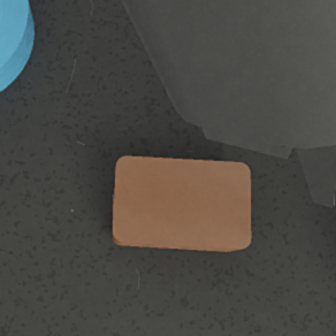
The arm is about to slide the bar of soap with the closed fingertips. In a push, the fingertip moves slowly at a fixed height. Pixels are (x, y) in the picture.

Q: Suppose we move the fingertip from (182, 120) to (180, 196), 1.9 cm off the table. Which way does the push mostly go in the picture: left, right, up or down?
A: down

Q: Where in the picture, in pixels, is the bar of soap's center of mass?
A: (178, 205)

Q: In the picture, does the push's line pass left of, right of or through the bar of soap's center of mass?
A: Through it

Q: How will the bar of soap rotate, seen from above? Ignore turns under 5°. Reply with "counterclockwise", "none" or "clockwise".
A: none
